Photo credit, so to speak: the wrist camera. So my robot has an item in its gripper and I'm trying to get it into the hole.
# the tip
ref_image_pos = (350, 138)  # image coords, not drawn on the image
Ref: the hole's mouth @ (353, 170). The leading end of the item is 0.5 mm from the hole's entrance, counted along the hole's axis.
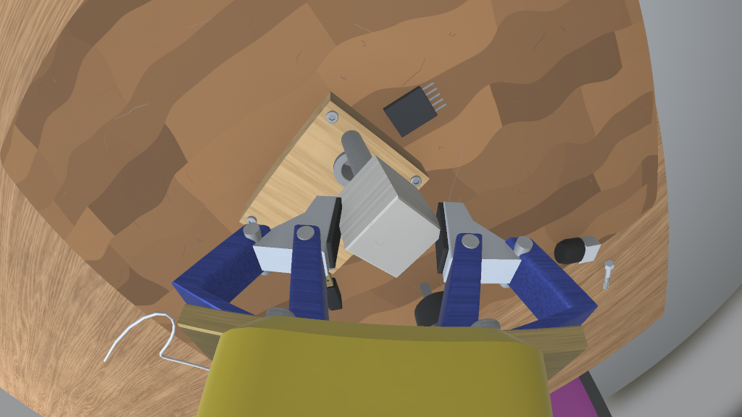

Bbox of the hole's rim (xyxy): [341, 159, 366, 181]
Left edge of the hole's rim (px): (341, 172)
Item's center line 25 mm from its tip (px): (360, 160)
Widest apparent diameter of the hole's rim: 25 px
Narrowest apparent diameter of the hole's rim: 22 px
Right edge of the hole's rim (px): (366, 168)
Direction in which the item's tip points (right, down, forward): [-0.21, -0.53, 0.82]
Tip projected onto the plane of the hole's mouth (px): (350, 138)
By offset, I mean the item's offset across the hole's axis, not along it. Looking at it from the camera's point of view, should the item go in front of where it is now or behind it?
behind
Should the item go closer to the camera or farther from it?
Farther
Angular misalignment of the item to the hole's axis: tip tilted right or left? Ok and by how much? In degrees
6° left
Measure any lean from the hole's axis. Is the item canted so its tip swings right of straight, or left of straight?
Left
